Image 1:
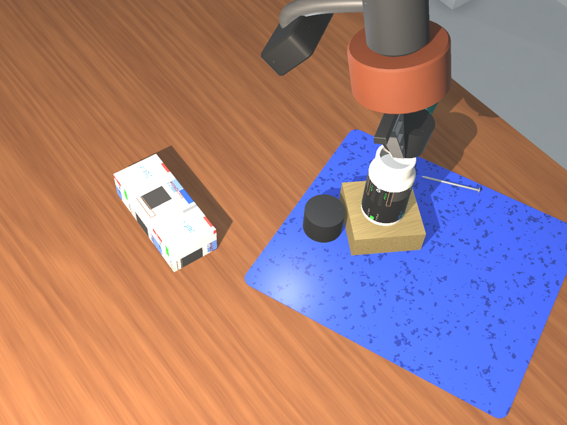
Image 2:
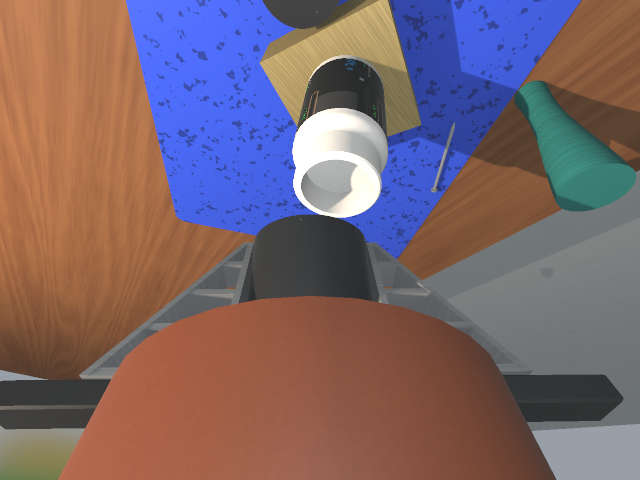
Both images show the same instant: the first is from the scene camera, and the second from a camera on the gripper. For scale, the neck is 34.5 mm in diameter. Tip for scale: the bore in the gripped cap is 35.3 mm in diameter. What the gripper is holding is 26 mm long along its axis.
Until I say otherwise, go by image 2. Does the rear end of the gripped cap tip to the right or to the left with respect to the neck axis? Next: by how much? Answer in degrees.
right, 6°

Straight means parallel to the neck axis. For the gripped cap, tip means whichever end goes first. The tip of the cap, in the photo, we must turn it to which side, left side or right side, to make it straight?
right

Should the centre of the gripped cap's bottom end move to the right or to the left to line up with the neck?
right

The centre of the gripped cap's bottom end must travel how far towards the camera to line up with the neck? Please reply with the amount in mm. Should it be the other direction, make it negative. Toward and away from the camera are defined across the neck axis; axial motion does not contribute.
2.6

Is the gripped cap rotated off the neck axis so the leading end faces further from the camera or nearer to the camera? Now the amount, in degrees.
nearer, 6°
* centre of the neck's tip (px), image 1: (396, 156)
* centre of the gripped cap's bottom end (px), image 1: (402, 141)
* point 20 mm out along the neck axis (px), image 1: (400, 140)
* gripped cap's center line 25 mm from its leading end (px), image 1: (411, 119)
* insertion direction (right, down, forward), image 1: [-0.05, 0.59, 0.81]
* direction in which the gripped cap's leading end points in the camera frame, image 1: [-0.18, 0.63, 0.75]
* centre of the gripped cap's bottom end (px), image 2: (310, 246)
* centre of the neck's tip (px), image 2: (336, 189)
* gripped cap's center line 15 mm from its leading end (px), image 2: (310, 287)
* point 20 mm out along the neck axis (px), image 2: (333, 227)
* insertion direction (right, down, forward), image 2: [0.09, -0.77, 0.63]
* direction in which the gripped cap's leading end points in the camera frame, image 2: [-0.01, -0.84, 0.55]
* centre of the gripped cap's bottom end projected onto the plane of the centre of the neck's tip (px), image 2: (317, 191)
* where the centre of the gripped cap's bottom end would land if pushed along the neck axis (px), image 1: (396, 163)
